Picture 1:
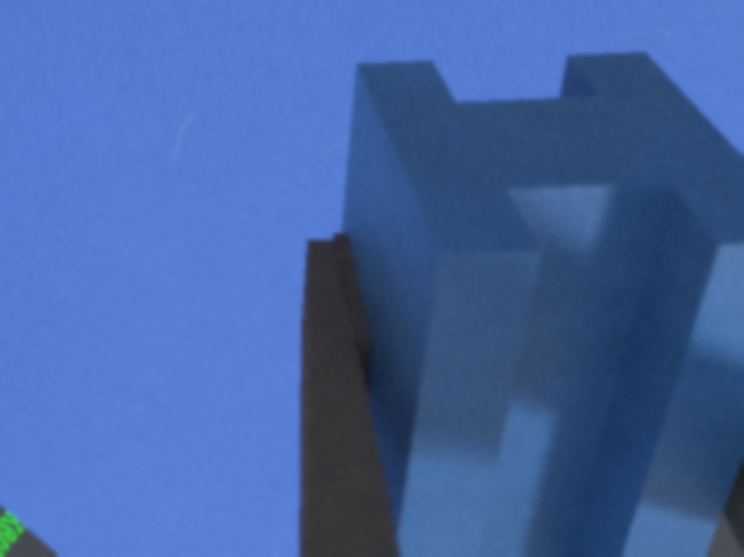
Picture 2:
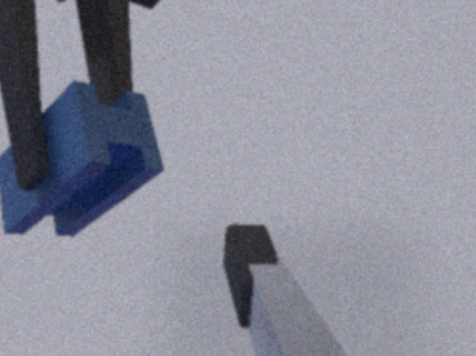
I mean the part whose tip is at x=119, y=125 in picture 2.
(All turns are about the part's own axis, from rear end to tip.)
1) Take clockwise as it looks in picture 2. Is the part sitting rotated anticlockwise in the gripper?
Yes
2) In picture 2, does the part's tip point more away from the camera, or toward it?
Toward
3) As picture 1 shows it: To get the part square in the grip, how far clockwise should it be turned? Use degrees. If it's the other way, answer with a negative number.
4
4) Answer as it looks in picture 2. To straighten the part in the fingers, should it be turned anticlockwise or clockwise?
Clockwise
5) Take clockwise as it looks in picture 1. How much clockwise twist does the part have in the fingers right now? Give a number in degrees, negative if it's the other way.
-4
